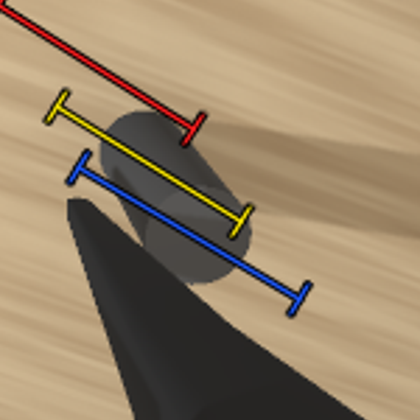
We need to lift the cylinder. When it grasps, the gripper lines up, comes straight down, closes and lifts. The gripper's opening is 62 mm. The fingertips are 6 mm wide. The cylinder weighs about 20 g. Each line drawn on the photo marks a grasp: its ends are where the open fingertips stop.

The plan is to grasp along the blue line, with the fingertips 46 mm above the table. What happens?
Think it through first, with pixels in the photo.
Open fingertips: (78, 167) and (299, 299)
Way in: clear.
The fingers overlap it by 3 mm from their tips.
Width at the pads: 23 mm
Once gripped, the pads press on it head-on.
Weight: about 20 g
Center of mass: (167, 189), 1 mm horizontally from the middle of where it's gripped
The pads can hold that.
Answer: It's held firmly, and lifts cleanly.
